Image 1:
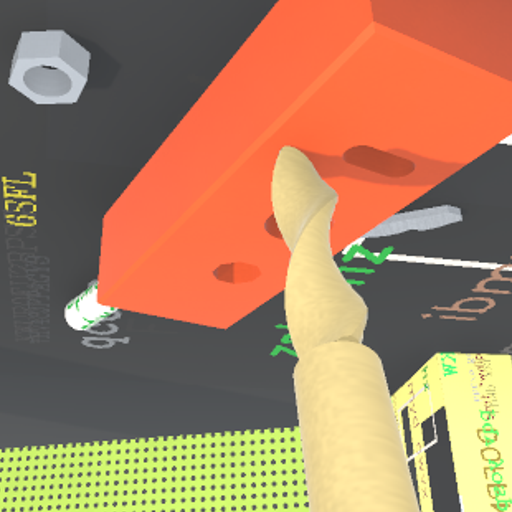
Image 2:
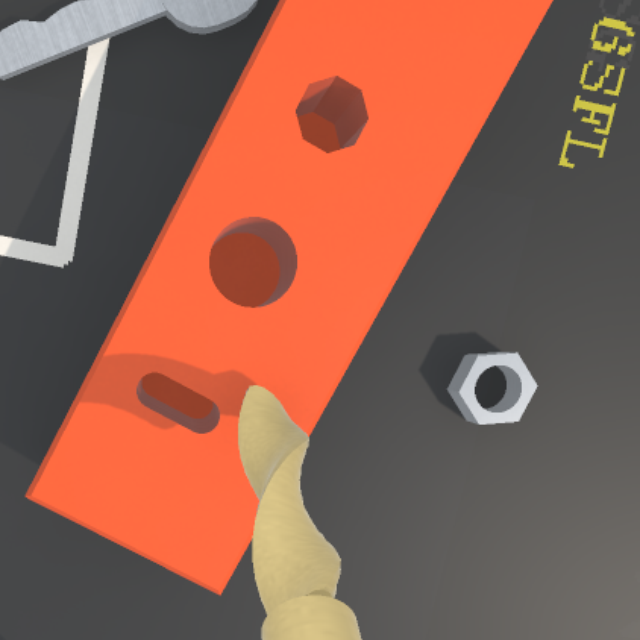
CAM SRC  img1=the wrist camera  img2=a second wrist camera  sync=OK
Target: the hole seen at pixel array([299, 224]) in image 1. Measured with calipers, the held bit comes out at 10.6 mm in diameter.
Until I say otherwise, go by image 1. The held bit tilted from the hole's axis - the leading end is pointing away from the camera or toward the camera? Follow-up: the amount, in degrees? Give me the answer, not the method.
away, 25°
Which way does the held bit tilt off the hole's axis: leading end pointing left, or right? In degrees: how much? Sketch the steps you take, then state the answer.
Leading end at [299, 168]
50 mm back along its center line: [341, 393]
If it were straight, that would be at [320, 474]
The difference has a component of 23.8 px right
At about 8.01 px/mm, that's 23.8 / 8.01 = 3.0 mm
Its tail end leans asin(3.0 / 50) = 3° that way, so its leading end points left
So: left, 3°
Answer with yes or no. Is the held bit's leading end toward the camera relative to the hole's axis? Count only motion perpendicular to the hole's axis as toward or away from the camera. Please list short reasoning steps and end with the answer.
Leading end at [299, 168], hole at [299, 224]
Gap along the axis ≈ 2.1 mm
Pushed straight in, it lands at [298, 158]
Its miss has a component of 65.2 px toward the camera
Scale that way ≈ 2.82 px/mm
Offset = 65.2 / 2.82 = 23.1 mm
So: yes
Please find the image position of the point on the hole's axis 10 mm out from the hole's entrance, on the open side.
[302, 269]
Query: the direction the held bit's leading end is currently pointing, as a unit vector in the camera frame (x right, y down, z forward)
[-0.02, -0.56, 0.83]
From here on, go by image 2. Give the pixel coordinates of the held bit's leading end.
[267, 409]
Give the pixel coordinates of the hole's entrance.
[253, 262]
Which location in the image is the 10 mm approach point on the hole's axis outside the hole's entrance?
[260, 257]
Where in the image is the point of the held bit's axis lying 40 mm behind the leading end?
[301, 586]
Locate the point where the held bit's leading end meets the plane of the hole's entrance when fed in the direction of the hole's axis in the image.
[266, 408]
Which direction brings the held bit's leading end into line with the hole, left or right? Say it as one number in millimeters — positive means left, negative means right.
2.3
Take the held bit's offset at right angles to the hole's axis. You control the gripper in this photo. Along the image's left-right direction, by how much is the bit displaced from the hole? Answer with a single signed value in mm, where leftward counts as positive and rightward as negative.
-2.3 mm
